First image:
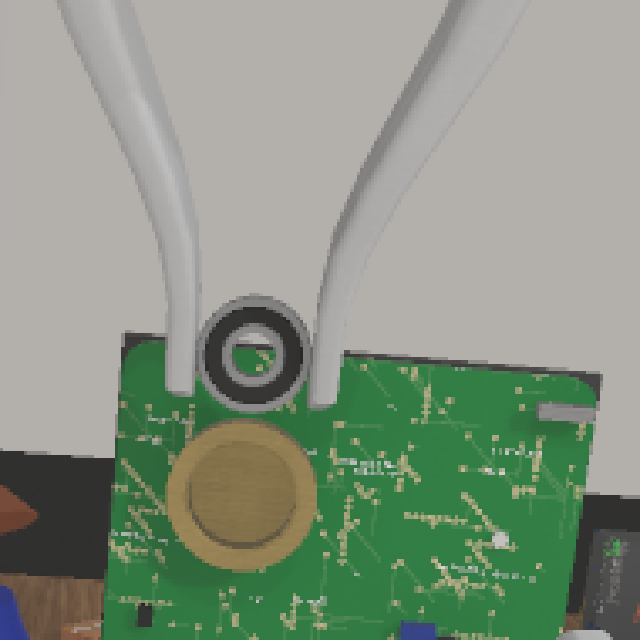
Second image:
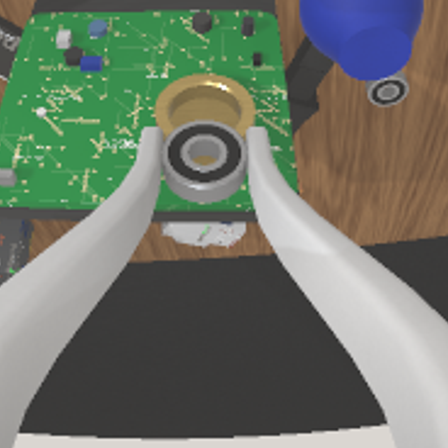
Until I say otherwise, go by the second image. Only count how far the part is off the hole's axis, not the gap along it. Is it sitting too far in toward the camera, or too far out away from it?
Too far in toward the camera
